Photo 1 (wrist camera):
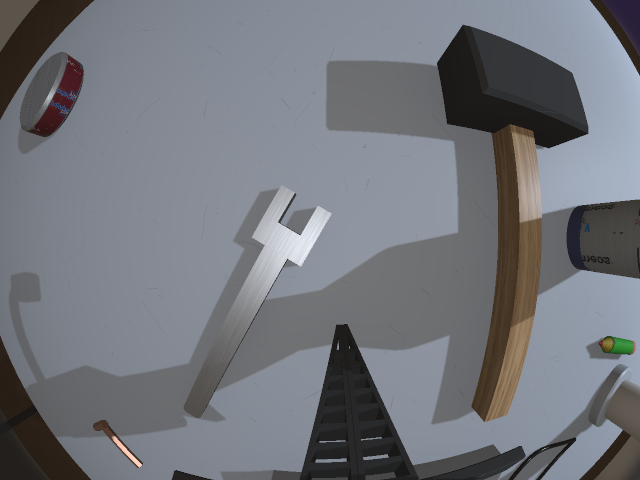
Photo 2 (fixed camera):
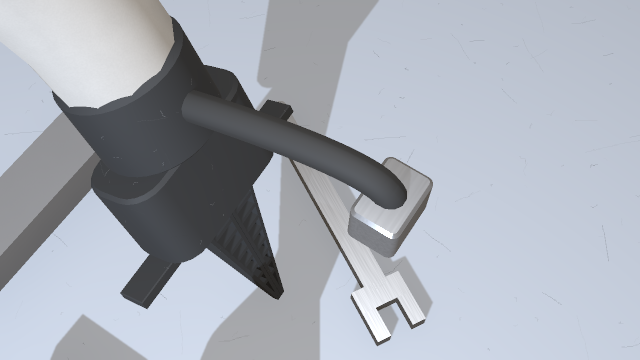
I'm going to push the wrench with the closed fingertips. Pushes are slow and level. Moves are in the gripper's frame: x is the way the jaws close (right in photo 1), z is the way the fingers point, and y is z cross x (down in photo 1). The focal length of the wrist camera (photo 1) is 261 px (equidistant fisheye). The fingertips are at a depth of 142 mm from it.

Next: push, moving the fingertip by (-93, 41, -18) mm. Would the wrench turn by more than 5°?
Yes.
